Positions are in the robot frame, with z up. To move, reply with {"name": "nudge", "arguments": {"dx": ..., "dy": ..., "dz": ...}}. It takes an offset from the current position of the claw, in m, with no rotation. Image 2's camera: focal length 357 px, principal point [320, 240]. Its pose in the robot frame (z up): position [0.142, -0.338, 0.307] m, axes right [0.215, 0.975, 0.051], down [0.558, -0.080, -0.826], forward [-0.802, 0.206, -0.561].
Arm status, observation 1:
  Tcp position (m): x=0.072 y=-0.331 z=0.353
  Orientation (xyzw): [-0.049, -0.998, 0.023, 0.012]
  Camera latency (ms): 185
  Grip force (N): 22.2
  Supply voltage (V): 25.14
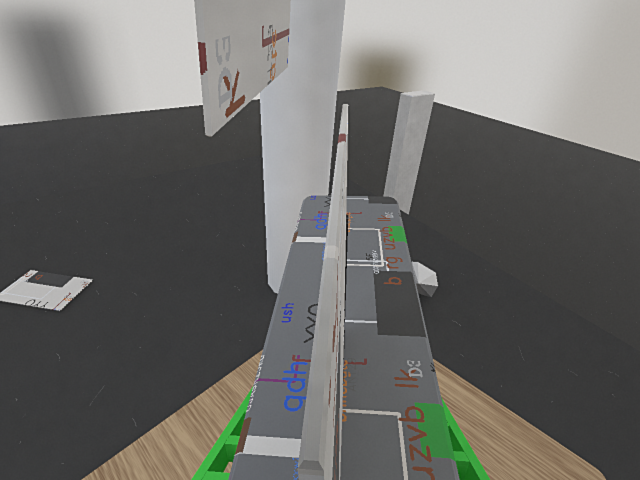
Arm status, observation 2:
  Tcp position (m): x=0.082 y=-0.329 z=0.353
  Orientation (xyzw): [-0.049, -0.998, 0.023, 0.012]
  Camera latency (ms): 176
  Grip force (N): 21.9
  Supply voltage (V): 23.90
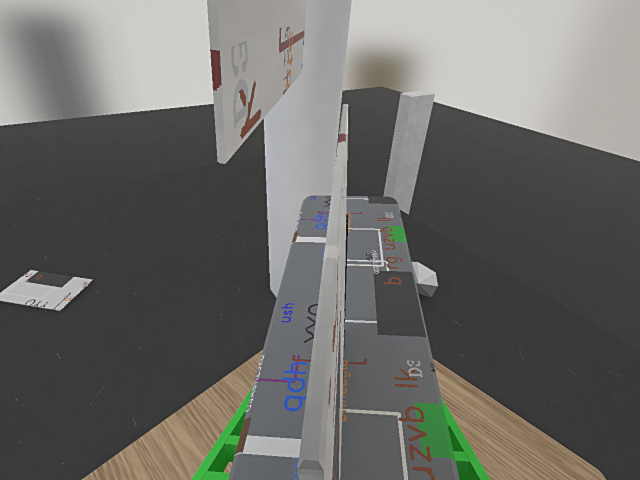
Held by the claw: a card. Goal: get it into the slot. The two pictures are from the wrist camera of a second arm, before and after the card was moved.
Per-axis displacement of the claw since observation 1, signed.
x=0.010 y=0.002 z=0.000
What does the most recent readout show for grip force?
21.9 N
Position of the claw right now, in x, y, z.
x=0.082 y=-0.329 z=0.353
